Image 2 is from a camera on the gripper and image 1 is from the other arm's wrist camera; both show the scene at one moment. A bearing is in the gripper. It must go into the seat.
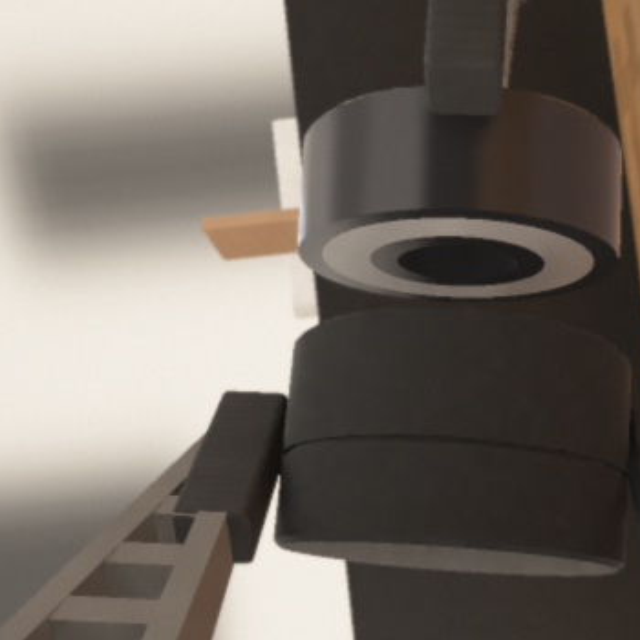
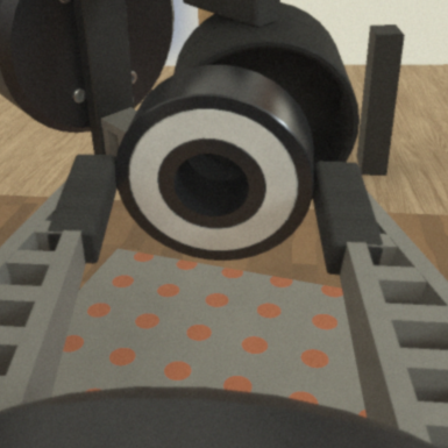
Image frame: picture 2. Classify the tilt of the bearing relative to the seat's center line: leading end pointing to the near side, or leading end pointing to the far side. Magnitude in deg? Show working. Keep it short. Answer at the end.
If it were straight, the bearing would be seen about 32° from end-on
It's seen about 31° from end-on
Its tail end leans 32 - 31 = 1° to the near side, so its leading end points to the far side
Answer: 1° to the far side

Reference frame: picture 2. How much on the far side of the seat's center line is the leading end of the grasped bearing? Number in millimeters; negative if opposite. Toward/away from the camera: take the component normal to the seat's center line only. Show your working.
Picture 2: leading end at x=219, y=151, seat at x=260, y=132
Picture 1: leading end at x=457, y=263, seat at x=460, y=364
Let g be the gap along the axis, d the offset away from picture 2's camera, and s the offset to the right in picture 2
s ≈ -9.6 mm
In picture 2 it looks 3.3 mm out along the axis: 0.51 g + 0.86 d + 0.06 s = 3.3
In picture 1 it looks 13.0 mm out along the axis: 0.96 g - 0.02 d - 0.28 s = 13.0
Solving: g = 10.7 mm, d = -1.8 mm
Answer: -1.8

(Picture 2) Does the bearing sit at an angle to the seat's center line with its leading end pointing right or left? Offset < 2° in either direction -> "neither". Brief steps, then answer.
Leading end at x=219, y=151
10 mm back along its center line: x=213, y=175
If it were straight, that would be at x=218, y=177
The difference has a component of 5.2 px left
At about 4.74 px/mm, that's 5.2 / 4.74 = 1.1 mm
Its tail end leans asin(1.1 / 10) = 6° that way, so its leading end points right
Answer: right
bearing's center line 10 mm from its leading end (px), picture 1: x=460, y=188
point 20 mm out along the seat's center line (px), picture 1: x=469, y=229
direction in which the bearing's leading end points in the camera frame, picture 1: [-0.04, 1.00, -0.08]
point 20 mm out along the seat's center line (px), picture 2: x=264, y=180
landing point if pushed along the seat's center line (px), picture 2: x=219, y=127
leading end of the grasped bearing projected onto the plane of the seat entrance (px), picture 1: x=451, y=342
